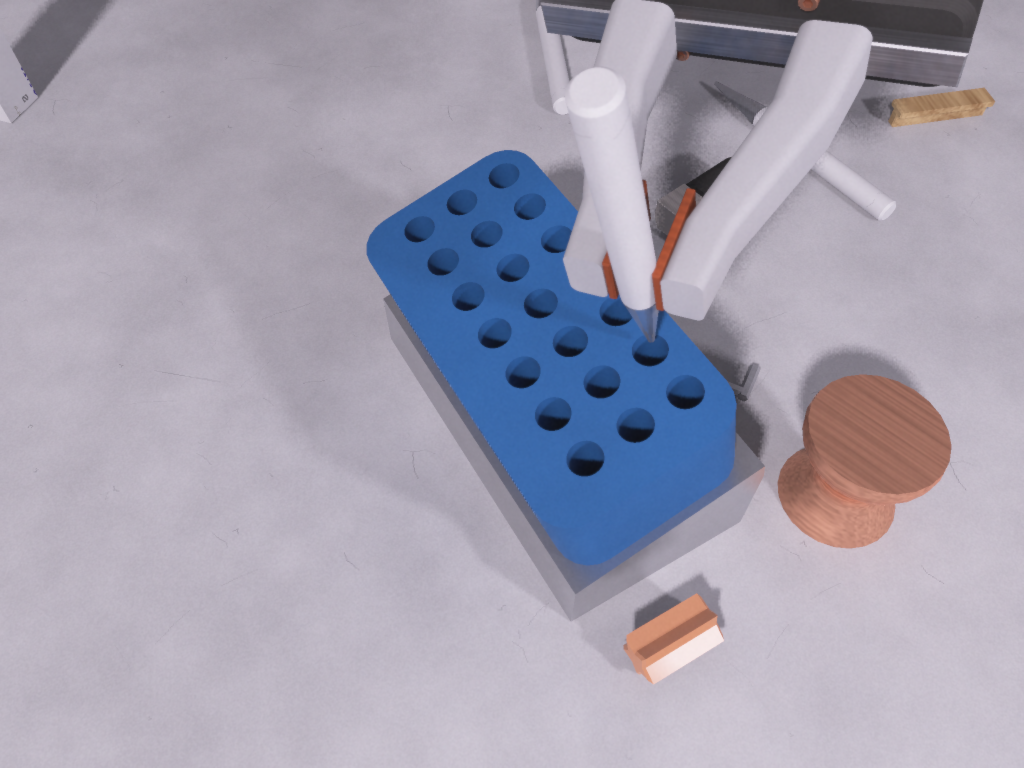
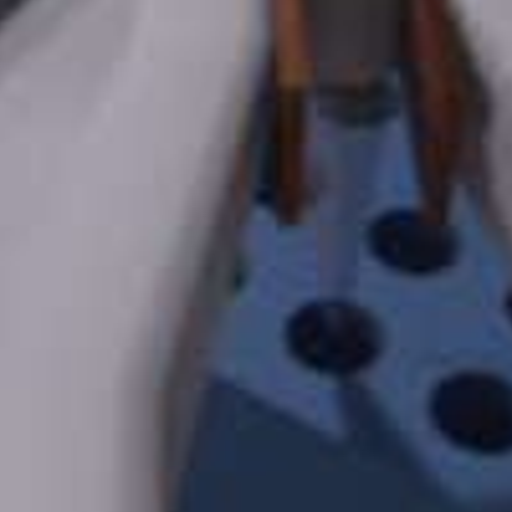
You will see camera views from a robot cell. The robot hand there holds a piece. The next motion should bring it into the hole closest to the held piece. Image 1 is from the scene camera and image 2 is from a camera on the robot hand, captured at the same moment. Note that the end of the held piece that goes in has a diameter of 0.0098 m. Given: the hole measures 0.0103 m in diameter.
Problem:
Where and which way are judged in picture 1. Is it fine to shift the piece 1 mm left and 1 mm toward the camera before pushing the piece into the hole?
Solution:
Not yet. Swing the piece's back end 6° away from the camera, pivoting on its tip. Then make that move, and push it straight in.
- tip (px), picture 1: [651, 339]
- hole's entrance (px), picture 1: [650, 350]
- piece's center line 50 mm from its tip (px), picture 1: [631, 254]
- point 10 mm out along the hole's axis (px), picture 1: [647, 332]
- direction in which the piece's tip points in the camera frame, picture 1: [0.23, 0.33, 0.91]
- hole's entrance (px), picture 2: [334, 336]
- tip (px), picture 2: [337, 323]
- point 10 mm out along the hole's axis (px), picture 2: [339, 263]
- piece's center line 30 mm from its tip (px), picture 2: [342, 64]
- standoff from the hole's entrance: 3 mm
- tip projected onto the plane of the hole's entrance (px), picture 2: [335, 348]
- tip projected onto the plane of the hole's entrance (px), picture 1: [652, 345]
